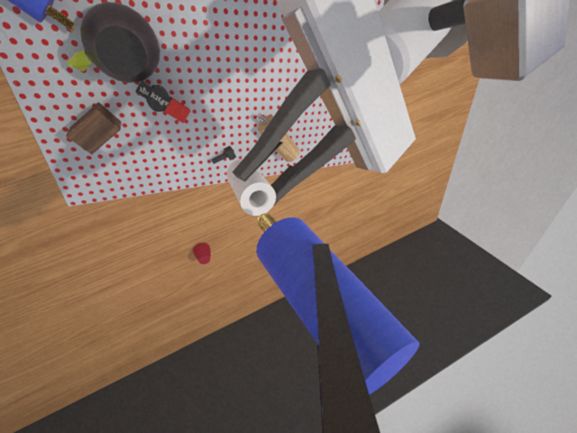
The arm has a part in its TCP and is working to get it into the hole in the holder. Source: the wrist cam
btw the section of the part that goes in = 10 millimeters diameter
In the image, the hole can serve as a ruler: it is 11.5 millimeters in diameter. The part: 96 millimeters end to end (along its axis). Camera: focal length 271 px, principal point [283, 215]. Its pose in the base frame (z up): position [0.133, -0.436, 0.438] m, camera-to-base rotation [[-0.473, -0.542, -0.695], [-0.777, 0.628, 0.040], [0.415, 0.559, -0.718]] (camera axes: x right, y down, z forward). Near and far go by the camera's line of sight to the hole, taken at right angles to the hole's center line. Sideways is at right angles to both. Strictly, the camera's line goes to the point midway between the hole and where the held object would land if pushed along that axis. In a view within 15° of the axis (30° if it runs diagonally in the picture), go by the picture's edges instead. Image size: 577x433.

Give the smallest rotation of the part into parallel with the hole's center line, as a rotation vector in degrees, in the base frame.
[-4, 10, 1]

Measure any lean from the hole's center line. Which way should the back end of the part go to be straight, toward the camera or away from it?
Toward the camera, by 9°.

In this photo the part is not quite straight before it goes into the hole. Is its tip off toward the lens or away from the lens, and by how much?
Toward the lens, 9°

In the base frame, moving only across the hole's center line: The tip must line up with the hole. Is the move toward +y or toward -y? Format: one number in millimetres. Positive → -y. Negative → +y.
4.1

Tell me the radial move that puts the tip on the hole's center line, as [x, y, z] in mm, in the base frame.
[5.3, -4.1, -0.7]

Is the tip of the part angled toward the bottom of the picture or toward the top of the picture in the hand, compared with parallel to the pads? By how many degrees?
14° up

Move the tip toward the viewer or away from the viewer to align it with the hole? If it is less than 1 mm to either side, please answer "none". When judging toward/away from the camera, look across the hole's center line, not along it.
Toward

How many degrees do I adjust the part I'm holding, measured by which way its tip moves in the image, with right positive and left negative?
6°

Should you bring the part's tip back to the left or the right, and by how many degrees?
The right, 6°
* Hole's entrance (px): [258, 199]
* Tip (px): [264, 219]
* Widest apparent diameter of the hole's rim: 19 px
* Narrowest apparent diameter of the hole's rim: 16 px
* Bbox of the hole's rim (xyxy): [249, 191, 267, 207]
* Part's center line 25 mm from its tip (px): [285, 245]
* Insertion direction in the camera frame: [-0.35, -0.48, 0.80]
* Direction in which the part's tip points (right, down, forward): [-0.49, -0.53, 0.69]
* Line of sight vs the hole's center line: 31°
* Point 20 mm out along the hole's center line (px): [268, 215]
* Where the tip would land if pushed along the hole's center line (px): [258, 209]
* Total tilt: 11°
